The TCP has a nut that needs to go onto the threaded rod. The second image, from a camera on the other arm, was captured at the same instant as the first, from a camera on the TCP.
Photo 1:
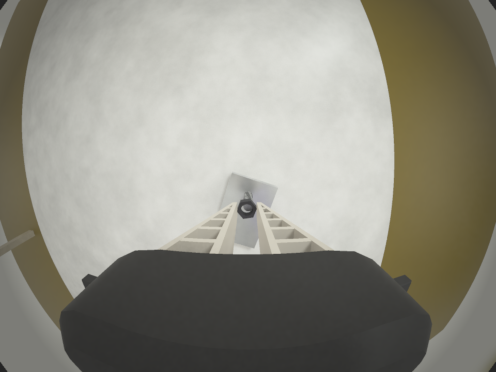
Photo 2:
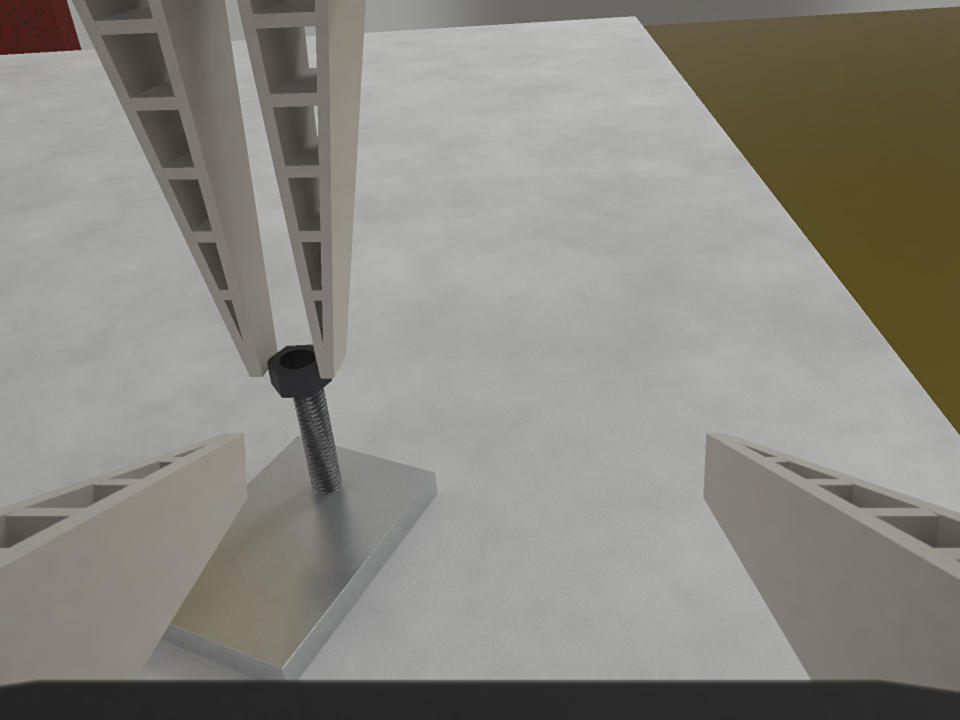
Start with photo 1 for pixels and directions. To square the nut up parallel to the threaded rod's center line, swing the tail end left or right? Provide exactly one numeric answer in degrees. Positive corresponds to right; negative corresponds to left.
-0.9

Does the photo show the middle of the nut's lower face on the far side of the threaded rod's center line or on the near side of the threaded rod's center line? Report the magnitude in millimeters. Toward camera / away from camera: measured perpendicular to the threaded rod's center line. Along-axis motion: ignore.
0.0 mm
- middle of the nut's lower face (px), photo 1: (246, 207)
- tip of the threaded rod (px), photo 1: (248, 206)
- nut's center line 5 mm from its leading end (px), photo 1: (246, 208)
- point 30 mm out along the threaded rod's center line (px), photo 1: (248, 219)
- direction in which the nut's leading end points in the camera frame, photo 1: [-0.02, -0.22, 0.98]
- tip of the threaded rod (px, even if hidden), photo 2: (306, 385)
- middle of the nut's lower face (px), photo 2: (301, 382)
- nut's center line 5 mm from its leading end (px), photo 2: (299, 368)
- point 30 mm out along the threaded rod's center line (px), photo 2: (289, 297)
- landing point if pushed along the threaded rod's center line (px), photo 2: (302, 385)
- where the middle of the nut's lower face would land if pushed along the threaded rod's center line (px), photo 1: (246, 206)
